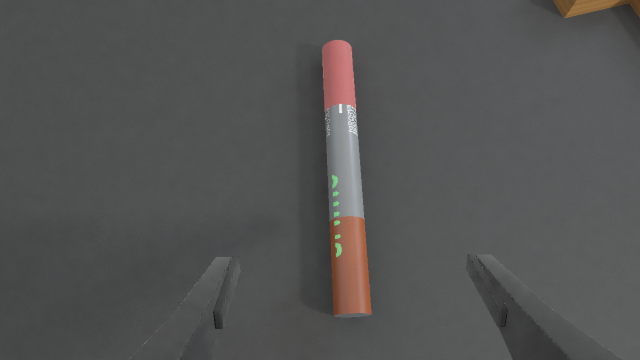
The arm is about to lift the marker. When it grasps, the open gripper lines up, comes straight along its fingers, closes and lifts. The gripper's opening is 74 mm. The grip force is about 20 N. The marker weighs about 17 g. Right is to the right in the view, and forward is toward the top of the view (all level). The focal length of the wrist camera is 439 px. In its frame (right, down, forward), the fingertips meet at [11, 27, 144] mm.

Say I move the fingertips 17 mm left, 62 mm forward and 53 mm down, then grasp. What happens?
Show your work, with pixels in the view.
Open fingertips: [233, 160] and [383, 159]
Their height above the table: 7 mm
Way in: clear.
The fingers overlap it by 16 mm from their tips.
Width at the pads: 15 mm
Once gripped, the pads press on it head-on.
Weight: about 17 g
Center of mass: [343, 165]
The pads can hold that.
Answer: It's held firmly, and lifts cleanly.

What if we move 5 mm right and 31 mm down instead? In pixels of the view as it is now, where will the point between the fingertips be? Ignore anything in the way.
[360, 279]

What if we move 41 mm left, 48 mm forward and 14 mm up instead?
[231, 113]

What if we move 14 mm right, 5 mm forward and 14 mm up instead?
[400, 236]

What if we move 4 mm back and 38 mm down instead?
[347, 293]

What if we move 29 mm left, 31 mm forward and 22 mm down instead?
[274, 198]

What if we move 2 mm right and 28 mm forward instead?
[356, 184]

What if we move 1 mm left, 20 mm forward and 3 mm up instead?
[347, 201]
